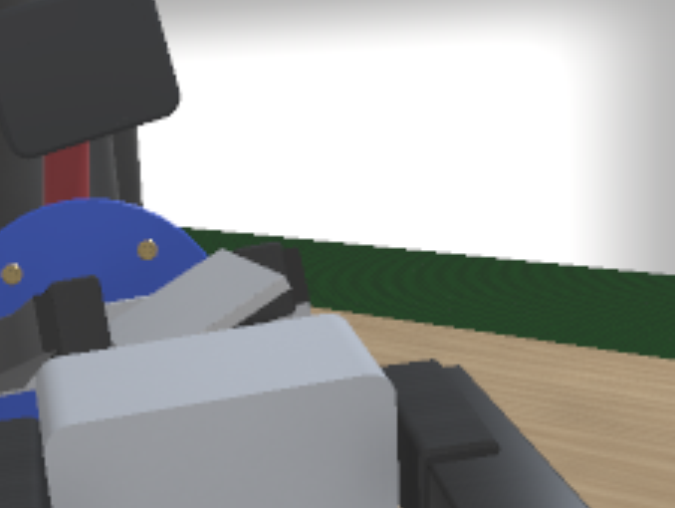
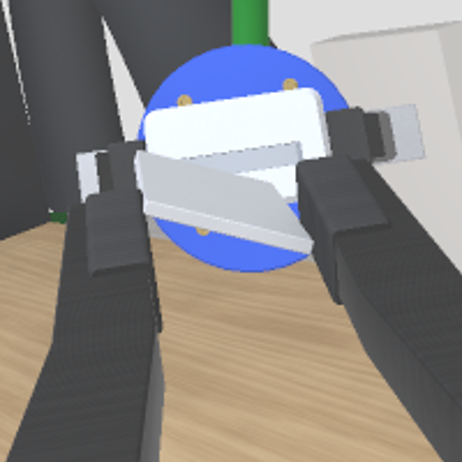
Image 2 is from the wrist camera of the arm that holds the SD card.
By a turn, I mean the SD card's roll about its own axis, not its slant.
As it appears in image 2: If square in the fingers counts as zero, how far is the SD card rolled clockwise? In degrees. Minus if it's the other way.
+23
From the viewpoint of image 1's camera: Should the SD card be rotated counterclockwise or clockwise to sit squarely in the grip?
clockwise
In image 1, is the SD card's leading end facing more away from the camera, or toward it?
toward
